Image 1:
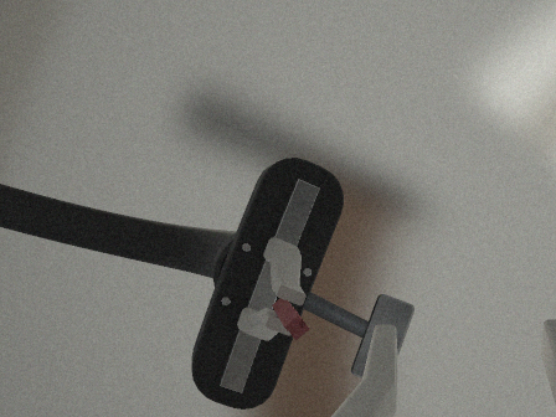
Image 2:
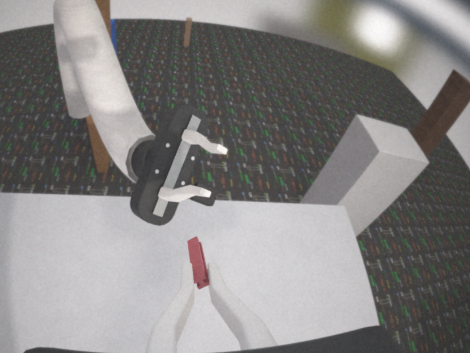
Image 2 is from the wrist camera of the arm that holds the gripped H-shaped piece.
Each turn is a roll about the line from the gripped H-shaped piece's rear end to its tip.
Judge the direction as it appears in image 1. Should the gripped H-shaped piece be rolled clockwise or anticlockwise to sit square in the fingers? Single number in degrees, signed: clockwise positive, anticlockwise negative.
-29
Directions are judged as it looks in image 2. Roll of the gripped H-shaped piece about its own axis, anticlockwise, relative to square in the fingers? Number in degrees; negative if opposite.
+29
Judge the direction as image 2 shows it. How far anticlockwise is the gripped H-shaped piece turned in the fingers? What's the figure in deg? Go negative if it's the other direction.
+29
